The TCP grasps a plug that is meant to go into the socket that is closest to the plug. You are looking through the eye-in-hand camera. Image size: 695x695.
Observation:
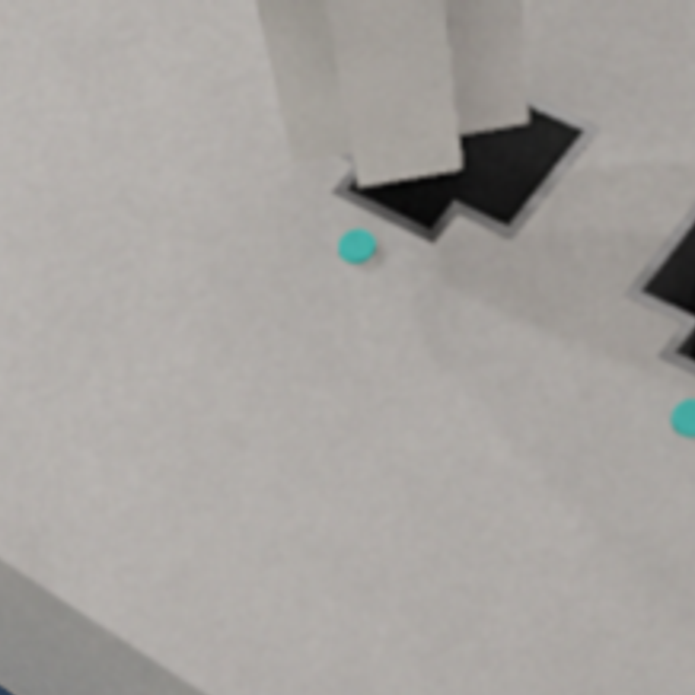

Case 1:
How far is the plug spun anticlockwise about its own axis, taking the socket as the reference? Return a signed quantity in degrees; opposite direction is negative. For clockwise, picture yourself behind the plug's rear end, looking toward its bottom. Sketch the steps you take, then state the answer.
Across its bottom, its midline runs from (293,117) to (523,75)
Matched to the socket, that would run from (315,62) to (503,133)
So it's rolled about 37° anticlockwise
So: 37

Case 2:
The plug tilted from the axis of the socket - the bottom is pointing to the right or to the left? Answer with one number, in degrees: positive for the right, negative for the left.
5

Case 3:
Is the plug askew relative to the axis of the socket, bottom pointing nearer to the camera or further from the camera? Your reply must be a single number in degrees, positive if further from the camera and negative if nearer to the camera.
-3

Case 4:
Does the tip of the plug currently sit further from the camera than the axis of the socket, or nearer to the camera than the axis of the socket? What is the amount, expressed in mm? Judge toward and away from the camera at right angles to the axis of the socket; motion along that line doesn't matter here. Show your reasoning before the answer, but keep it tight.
Bottom at (406,96), socket at (450,134)
Gap along the axis ≈ 4.9 mm
Pushed straight in, it lands at (407,161)
Its miss has a component of 24.1 px nearer to the camera
Scale that way ≈ 15.16 px/mm
Offset = 24.1 / 15.16 = 1.6 mm
So: 1.6 mm nearer

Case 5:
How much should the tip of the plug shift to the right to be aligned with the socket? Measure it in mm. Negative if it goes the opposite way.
2.3

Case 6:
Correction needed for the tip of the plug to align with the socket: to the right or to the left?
Right
